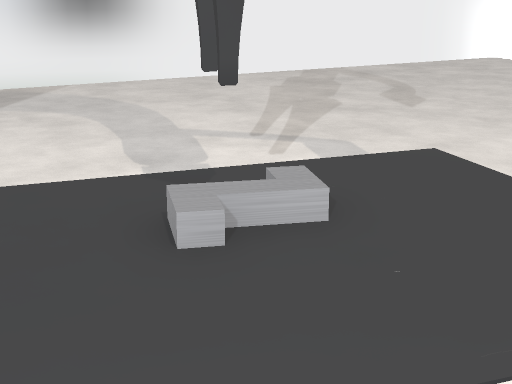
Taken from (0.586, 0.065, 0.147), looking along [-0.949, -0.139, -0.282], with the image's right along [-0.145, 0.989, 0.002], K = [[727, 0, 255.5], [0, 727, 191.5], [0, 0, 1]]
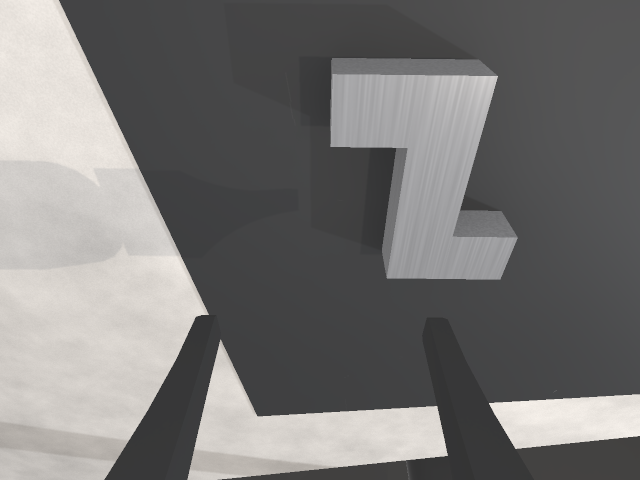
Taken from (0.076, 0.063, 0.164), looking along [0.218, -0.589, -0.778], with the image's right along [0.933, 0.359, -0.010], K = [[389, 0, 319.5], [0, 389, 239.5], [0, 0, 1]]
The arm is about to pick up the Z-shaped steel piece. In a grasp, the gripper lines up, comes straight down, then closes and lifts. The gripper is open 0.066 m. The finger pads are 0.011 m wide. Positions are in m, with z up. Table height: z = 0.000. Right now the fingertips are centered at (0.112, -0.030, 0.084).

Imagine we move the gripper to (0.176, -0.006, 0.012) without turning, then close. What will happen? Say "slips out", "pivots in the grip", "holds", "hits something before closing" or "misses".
hits something before closing

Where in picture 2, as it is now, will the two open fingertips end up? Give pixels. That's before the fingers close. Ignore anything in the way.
(399, 203) and (542, 204)

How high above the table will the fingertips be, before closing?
0.012 m
